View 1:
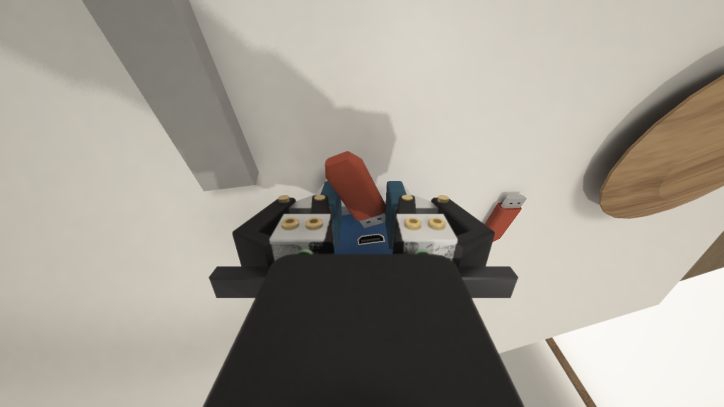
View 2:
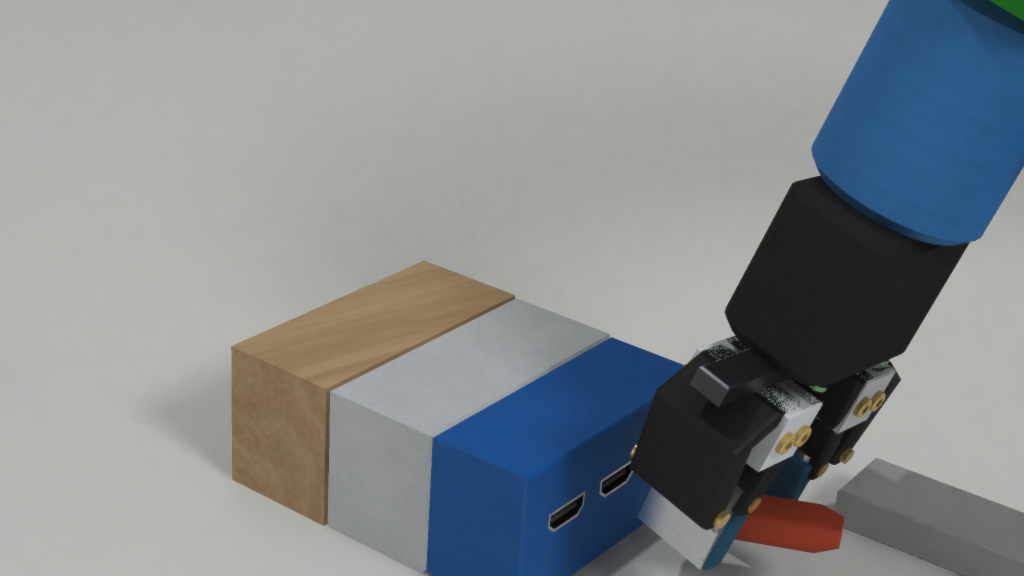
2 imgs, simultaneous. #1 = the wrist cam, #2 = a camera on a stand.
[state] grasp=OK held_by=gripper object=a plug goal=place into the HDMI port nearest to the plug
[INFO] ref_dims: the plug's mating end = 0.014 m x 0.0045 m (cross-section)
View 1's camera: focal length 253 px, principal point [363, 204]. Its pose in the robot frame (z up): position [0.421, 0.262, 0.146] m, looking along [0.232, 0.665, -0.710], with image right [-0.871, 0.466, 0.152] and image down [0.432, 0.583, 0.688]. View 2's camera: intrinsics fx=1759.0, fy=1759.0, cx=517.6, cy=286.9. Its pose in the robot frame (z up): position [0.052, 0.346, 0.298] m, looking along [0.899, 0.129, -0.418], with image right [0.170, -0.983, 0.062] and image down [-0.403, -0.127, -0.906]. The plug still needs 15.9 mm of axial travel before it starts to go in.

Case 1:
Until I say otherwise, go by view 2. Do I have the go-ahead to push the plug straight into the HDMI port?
Not yet. Tilt the plug's back end 14° toward the bottom of the picture and 17° to the near side, pivoting on its tip. Turn it 6° counterclockwise, as seen from its back end. Move the plug 0.7 mm toward the top of the picture and 2.7 mm to the far side. Then push it straight in.
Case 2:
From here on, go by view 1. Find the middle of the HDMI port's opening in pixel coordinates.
[370, 239]
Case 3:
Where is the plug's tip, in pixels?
[376, 221]
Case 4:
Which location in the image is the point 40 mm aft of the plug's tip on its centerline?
[344, 170]
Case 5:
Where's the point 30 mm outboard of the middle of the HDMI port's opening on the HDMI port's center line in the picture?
[371, 202]
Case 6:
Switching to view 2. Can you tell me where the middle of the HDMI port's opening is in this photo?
[616, 479]
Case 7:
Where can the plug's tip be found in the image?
[660, 501]
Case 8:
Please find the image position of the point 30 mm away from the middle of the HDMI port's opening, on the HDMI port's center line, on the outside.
[711, 520]
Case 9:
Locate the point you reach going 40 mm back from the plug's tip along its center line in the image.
[813, 527]
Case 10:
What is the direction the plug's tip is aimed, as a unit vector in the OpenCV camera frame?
[-0.96, -0.14, 0.23]
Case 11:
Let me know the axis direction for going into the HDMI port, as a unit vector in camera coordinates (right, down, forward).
[-0.79, -0.30, 0.53]
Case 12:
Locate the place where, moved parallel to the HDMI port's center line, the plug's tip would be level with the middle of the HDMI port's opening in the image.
[611, 480]
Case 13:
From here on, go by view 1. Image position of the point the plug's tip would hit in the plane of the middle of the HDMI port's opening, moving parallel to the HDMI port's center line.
[375, 239]
